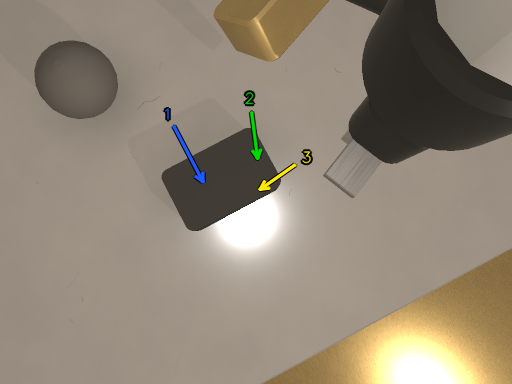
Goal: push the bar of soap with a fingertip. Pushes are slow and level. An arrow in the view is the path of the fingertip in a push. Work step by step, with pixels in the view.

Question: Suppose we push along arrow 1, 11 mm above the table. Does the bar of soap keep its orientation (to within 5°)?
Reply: Center of mass: (222, 180)
Path: (174, 126) to (203, 181)
Looking along the push, its line passes 15 mm right of the center of mass.
Pushing on the right turns it counterclockwise.
Answer: No.
